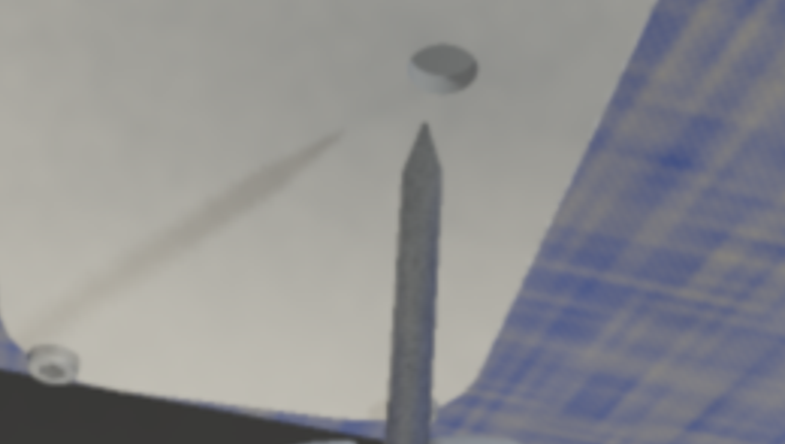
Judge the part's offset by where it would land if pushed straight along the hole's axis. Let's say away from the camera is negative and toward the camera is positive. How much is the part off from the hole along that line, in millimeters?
-0.7 mm

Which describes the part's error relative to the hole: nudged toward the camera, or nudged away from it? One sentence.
It's nudged away from the camera.

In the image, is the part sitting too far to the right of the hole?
No

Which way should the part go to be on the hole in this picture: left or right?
right
